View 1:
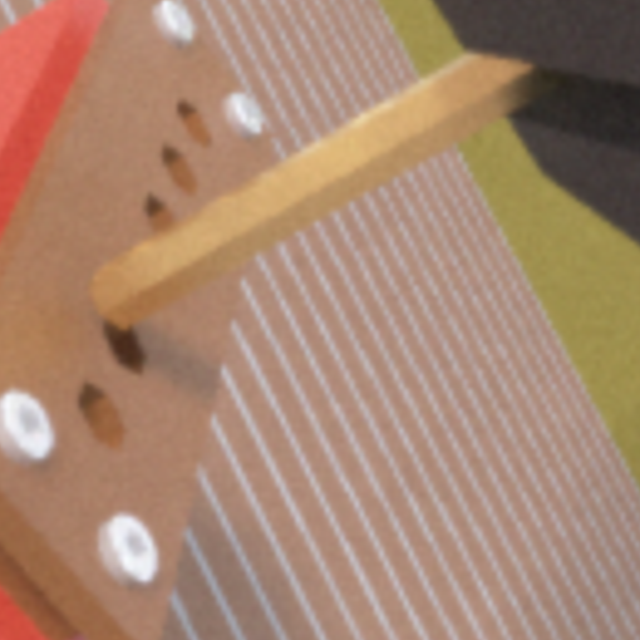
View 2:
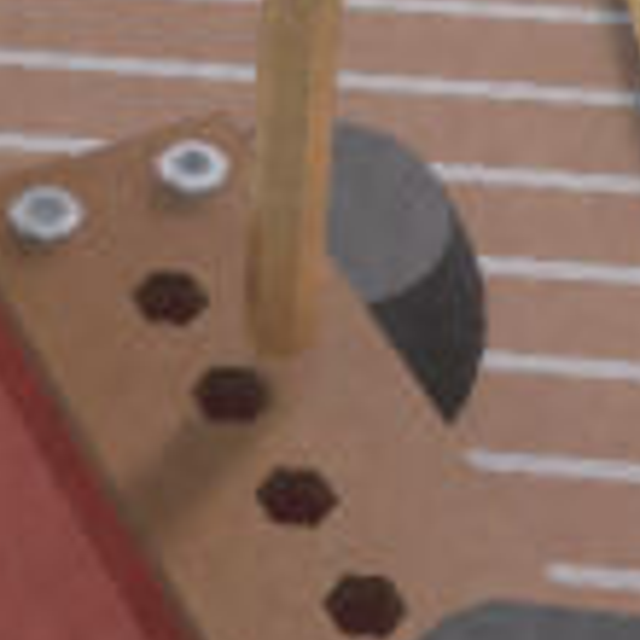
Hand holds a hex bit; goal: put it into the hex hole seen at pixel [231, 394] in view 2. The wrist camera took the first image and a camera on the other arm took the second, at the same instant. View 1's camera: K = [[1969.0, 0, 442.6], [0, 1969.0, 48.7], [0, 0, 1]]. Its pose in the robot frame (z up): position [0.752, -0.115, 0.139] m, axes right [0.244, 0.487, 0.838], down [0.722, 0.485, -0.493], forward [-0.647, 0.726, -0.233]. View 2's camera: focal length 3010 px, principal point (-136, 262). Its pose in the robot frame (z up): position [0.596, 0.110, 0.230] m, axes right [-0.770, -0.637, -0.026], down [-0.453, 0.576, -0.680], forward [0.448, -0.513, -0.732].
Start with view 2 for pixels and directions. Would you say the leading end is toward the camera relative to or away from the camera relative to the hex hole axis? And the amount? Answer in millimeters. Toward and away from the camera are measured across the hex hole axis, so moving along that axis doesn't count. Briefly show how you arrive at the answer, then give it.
View 2: leading end at (279, 340), hex hole at (231, 394)
View 1: leading end at (110, 299), hex hole at (124, 343)
Let g be the gap along the axis, d the offset away from view 2's camera, and s the offset to the right in view 2
s ≈ 2.9 mm
In view 2 it looks 4.0 mm out along the axis: 0.65 g + 0.76 d - 0.01 s = 4.0
In view 1 it looks 0.6 mm out along the axis: 0.9 g - 0.43 d + 0.07 s = 0.6
Solving: g = 2.1 mm, d = 3.5 mm
Final answer: away, 3.5 mm
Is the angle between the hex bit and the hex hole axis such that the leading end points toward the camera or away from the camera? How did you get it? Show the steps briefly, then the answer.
If it were straight, the hex bit would be seen about 42° from end-on
It's seen about 52° from end-on
Its tail end leans 52 - 42 = 10° away from the camera, so its leading end points toward the camera
Final answer: toward
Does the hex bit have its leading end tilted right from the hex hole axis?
yes
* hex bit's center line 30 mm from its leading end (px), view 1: (425, 119)
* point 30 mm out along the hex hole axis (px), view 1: (455, 154)
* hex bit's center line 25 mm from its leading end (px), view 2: (299, 30)
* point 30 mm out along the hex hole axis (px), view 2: (262, 75)
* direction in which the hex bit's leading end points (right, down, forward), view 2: [0.03, 0.80, 0.59]
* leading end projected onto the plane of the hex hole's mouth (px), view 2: (277, 360)
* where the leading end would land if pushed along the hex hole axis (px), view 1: (87, 313)
